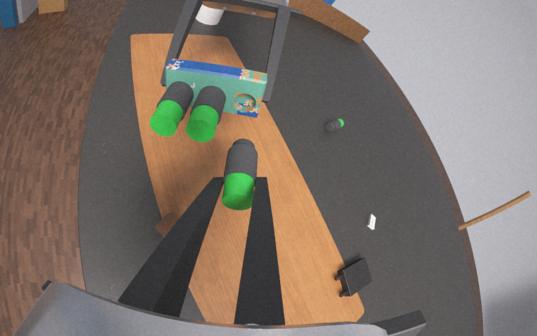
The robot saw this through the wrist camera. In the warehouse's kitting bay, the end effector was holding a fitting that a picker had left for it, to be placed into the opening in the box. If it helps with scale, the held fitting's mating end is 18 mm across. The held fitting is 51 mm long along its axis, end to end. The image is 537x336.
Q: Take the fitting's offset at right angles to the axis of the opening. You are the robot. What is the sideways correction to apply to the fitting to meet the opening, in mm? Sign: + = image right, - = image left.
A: -4 mm
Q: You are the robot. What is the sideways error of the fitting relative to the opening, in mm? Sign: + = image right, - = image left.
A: +4 mm
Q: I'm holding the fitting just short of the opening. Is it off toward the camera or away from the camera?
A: It's off away from the camera.
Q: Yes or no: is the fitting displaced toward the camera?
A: No
